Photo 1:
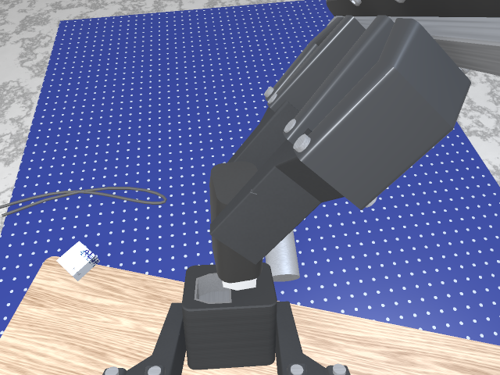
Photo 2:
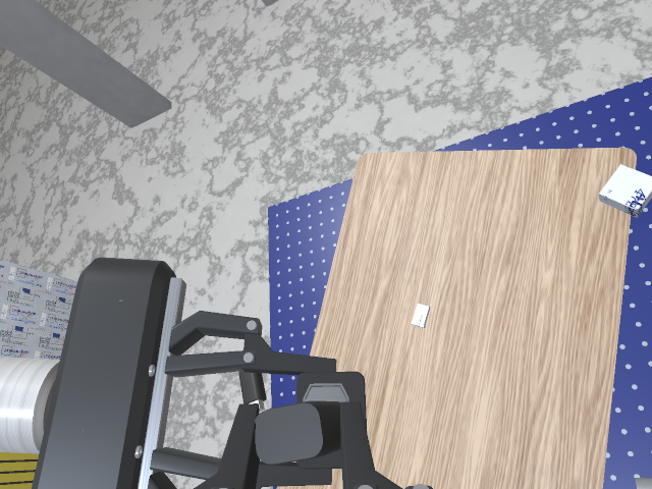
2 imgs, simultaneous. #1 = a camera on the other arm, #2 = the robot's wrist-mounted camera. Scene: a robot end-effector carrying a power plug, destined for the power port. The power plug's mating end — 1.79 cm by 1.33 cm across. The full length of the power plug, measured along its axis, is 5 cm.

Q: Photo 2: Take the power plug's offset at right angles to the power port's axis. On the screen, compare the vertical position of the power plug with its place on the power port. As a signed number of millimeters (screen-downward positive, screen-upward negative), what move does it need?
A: -10.1 mm

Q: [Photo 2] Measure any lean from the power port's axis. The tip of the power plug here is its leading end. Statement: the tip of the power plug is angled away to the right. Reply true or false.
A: true

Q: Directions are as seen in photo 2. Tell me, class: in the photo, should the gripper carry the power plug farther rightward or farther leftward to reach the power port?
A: It should carry it farther leftward.

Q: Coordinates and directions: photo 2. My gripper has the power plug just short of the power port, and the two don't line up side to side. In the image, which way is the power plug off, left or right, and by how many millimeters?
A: Right, 0.7 mm

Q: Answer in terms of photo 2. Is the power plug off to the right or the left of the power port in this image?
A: The right

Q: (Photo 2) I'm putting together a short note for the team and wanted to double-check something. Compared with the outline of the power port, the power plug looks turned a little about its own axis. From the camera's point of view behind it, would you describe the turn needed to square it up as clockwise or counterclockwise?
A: Clockwise

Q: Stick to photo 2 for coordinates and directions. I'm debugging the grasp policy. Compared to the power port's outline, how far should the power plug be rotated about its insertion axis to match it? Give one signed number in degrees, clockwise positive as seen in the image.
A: 9°

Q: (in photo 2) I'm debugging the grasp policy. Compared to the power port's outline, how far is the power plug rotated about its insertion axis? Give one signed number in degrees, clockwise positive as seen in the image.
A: -9°
